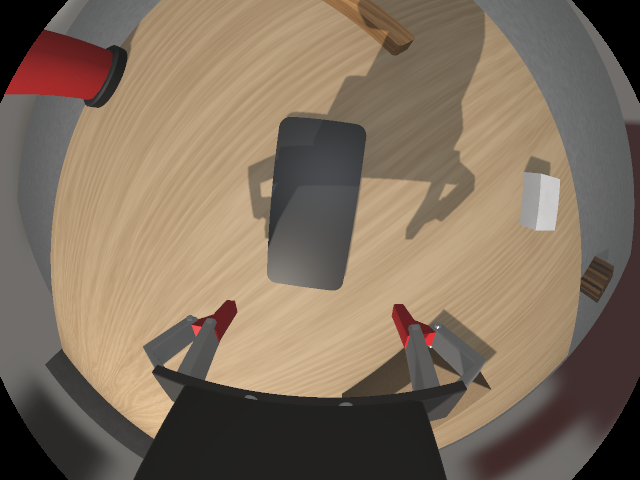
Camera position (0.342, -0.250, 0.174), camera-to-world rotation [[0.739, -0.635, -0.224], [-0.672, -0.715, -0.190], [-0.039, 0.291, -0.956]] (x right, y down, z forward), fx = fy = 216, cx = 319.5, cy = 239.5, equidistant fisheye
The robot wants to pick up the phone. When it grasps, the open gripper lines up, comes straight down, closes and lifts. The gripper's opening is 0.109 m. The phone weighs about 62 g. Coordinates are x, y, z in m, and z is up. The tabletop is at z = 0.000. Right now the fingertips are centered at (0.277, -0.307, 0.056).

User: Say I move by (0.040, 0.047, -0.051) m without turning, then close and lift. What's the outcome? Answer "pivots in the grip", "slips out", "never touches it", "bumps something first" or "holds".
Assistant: holds

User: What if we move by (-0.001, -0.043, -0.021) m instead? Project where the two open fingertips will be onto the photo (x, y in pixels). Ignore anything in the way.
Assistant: (283, 326) and (411, 325)

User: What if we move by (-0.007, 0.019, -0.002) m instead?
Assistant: (213, 292) and (368, 298)
